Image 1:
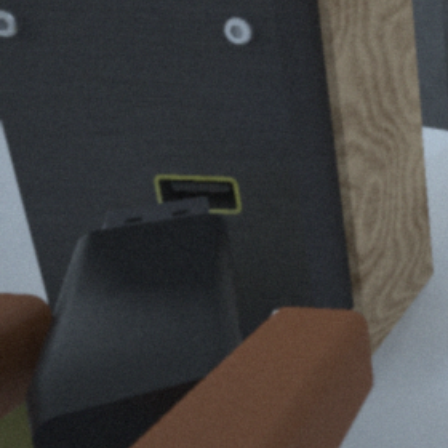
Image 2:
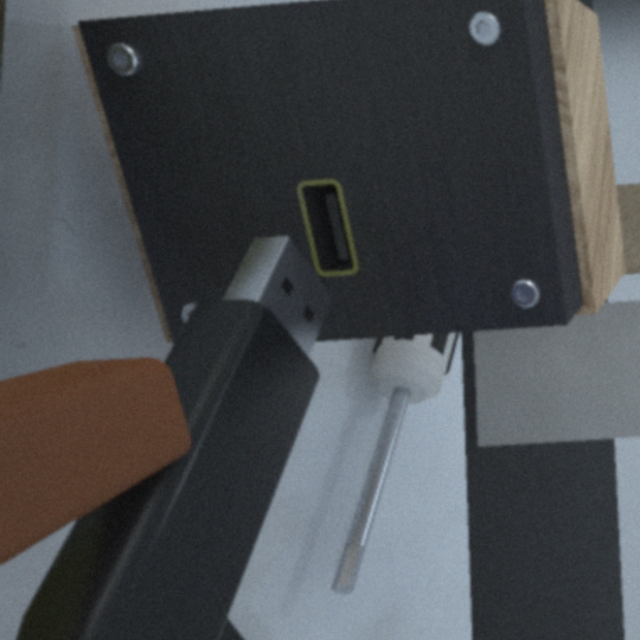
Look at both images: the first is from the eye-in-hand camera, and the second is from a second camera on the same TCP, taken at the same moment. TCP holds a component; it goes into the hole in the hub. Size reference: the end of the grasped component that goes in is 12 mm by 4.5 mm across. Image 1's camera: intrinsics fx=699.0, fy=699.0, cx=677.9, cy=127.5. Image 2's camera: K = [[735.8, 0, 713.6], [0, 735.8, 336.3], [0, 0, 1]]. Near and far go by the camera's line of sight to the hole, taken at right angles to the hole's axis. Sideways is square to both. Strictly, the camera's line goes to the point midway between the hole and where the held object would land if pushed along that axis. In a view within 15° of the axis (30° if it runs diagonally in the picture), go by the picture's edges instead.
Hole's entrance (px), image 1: (198, 194)
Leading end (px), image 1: (161, 216)
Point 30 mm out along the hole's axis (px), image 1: (35, 283)
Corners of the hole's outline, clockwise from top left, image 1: (157, 178), (233, 180), (238, 210), (163, 207)
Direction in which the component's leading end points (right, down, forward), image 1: [-0.55, -0.26, 0.79]
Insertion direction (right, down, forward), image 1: [0.02, -0.29, 0.96]
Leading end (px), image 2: (295, 269)
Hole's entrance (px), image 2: (328, 228)
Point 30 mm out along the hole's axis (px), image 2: (182, 268)
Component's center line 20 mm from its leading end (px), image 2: (237, 395)
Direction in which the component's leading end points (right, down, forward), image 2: [-0.02, -0.78, 0.62]
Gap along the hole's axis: 12.9 mm
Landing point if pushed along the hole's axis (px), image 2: (345, 252)
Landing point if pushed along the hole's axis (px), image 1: (217, 185)
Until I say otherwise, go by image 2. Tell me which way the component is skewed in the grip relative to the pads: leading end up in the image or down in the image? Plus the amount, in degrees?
35° up
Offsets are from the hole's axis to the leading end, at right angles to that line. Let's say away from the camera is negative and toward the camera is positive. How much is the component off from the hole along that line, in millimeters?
+0.9 mm
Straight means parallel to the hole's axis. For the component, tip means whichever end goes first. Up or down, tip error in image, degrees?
Up 34°
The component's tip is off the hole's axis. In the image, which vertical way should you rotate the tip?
Down
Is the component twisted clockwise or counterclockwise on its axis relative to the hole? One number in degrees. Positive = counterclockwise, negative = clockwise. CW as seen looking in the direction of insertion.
-1
